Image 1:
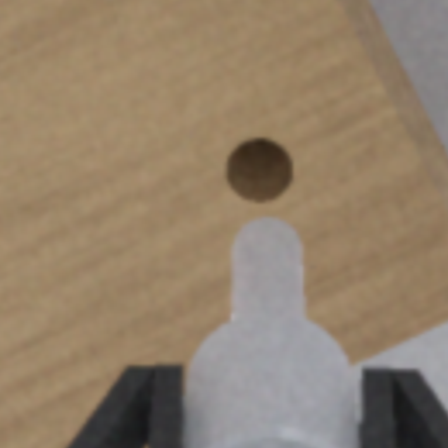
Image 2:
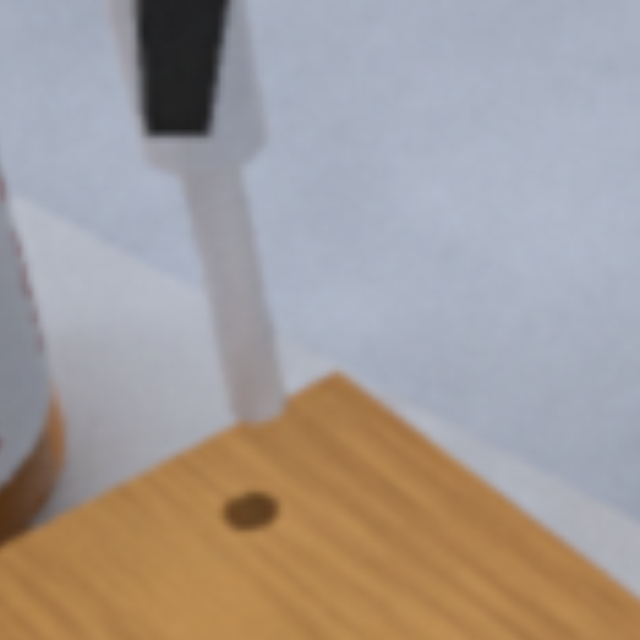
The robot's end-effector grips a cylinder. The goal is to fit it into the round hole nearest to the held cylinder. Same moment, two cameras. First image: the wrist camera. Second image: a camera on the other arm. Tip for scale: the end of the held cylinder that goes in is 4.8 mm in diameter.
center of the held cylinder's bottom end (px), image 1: [267, 248]
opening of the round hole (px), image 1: [259, 170]
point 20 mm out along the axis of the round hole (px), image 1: [256, 267]
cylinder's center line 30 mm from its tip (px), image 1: [270, 420]
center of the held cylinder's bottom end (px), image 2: [259, 407]
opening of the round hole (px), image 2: [250, 511]
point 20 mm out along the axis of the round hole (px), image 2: [213, 319]
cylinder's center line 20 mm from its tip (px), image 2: [216, 200]
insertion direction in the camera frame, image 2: [0.05, 0.66, 0.75]
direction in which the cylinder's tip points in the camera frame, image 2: [0.07, 0.66, 0.75]
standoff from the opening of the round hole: 1.01 cm
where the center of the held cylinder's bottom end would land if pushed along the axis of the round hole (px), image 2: [276, 501]
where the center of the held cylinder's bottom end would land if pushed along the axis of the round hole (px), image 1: [268, 200]
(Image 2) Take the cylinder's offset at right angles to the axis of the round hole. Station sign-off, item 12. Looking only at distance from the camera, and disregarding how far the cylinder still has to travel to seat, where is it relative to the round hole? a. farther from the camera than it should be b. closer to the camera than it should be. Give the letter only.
a
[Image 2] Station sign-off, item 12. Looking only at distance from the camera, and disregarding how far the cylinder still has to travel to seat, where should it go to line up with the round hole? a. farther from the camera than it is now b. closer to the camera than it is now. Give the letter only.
b
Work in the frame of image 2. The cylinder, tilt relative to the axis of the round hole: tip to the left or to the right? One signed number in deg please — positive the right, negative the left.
1
